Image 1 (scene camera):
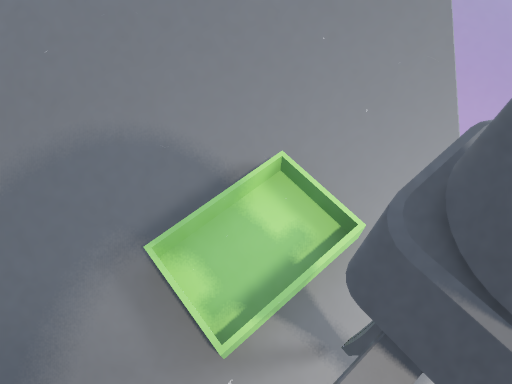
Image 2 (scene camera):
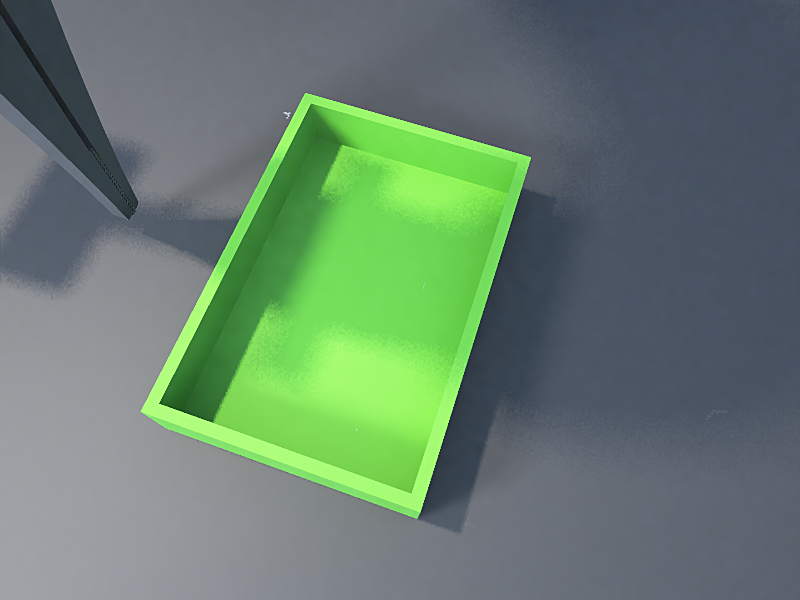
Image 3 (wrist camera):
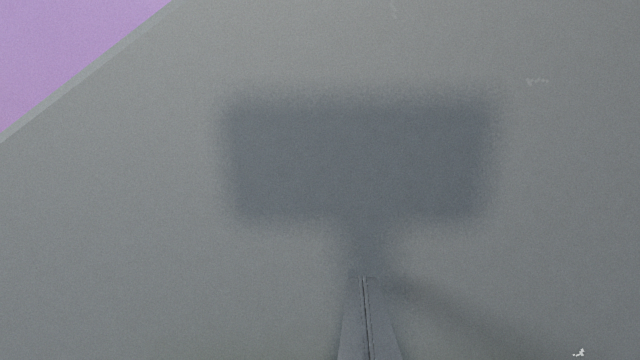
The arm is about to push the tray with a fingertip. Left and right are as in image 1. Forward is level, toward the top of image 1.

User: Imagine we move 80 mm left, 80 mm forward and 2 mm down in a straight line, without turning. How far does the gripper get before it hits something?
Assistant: About 43 mm
